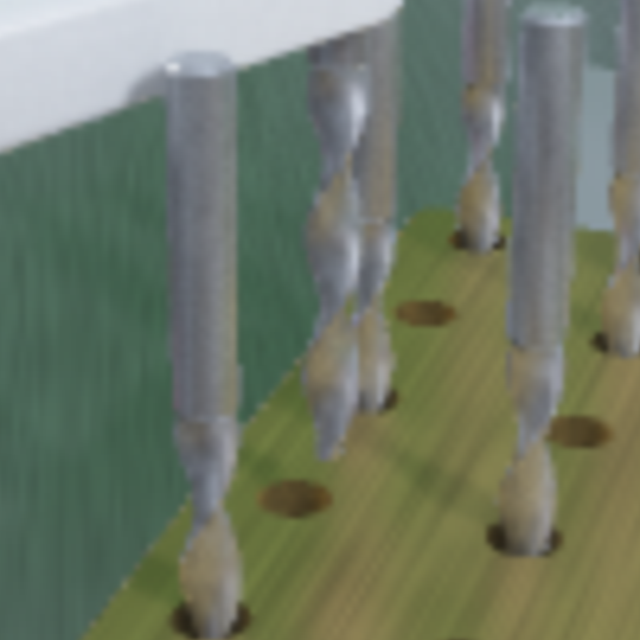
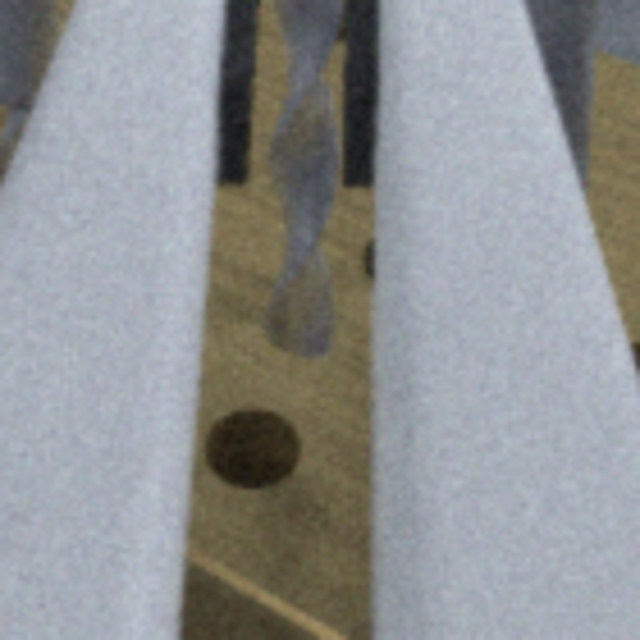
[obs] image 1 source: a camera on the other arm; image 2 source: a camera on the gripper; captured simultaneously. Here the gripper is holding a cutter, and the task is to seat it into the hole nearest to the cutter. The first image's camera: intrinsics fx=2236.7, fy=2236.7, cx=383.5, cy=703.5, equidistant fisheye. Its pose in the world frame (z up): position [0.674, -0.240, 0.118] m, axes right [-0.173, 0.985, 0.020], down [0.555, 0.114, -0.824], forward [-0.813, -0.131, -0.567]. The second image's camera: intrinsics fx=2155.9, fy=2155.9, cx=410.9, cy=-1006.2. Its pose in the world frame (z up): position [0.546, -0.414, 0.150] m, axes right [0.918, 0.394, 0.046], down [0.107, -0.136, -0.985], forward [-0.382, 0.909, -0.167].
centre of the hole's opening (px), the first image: (294, 498)
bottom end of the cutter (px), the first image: (329, 449)
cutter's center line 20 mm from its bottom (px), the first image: (333, 259)
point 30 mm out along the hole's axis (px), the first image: (294, 221)
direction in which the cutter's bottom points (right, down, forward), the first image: [-0.03, 0.83, 0.55]
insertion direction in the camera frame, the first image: [-0.02, 0.82, 0.57]
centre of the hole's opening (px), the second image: (252, 448)
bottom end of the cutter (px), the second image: (298, 342)
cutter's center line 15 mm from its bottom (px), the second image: (302, 171)
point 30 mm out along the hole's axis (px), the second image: (265, 104)
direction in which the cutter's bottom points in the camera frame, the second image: [-0.03, 0.99, 0.15]
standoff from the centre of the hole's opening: 7.0 mm
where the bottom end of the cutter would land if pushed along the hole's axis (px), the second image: (295, 419)
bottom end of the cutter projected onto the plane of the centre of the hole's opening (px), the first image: (329, 511)

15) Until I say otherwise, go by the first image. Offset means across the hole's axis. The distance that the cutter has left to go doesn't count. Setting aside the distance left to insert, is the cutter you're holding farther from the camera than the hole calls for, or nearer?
Nearer

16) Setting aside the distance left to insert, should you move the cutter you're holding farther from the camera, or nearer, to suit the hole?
Farther

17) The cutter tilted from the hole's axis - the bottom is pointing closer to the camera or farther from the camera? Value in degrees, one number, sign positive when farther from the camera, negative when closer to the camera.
-1

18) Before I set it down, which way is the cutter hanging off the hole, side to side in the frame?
Right
